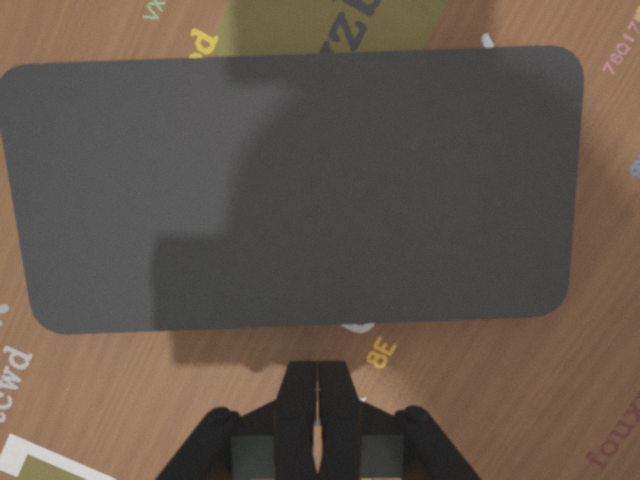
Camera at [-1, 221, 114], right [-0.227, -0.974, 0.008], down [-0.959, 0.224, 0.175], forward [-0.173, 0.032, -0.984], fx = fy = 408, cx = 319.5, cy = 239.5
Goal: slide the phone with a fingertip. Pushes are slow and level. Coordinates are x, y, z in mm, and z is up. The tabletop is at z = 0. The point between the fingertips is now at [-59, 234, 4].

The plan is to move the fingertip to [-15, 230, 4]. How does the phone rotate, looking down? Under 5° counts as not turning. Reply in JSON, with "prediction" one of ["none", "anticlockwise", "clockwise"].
{"prediction": "none"}

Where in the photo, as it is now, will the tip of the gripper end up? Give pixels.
[297, 225]

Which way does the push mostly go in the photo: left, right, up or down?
up

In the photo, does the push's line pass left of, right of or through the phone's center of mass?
Through it
